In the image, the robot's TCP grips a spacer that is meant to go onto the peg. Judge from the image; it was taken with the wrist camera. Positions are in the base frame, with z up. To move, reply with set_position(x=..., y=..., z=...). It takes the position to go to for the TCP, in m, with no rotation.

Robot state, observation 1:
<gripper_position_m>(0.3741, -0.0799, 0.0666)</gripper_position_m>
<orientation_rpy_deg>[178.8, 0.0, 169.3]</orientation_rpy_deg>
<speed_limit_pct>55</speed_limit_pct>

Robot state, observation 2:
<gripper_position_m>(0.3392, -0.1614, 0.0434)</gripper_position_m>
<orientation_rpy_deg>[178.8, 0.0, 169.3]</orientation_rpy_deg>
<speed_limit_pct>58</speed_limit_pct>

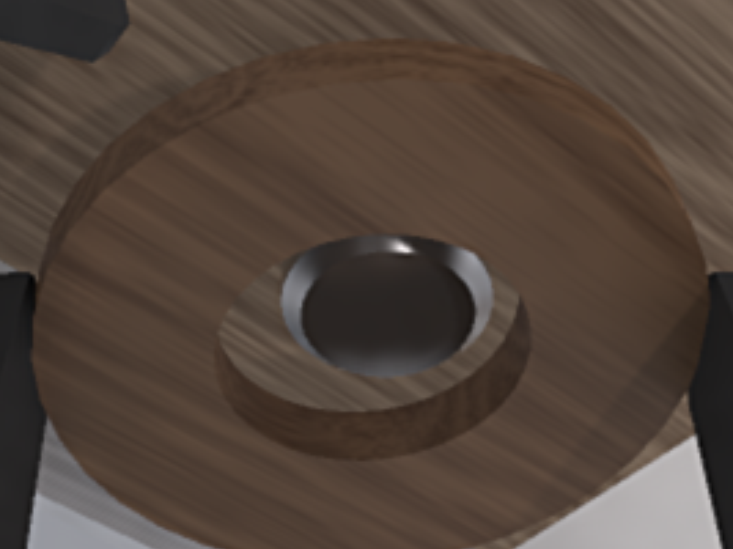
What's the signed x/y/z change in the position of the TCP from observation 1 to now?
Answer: (-0.0349, -0.0815, -0.0232)

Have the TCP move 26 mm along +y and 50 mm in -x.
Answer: set_position(x=0.2892, y=-0.1354, z=0.0434)

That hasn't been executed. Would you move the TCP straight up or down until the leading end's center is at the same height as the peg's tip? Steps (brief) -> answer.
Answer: Now at (0.3392, -0.1614, 0.0434)
Move by (0.0000, 0.0000, -0.0100)
x: 0.3392 + 0.0000 = 0.3392
y: -0.1614 + 0.0000 = -0.1614
z: 0.0434 - 0.0100 = 0.0334
Answer: set_position(x=0.3392, y=-0.1614, z=0.0334)
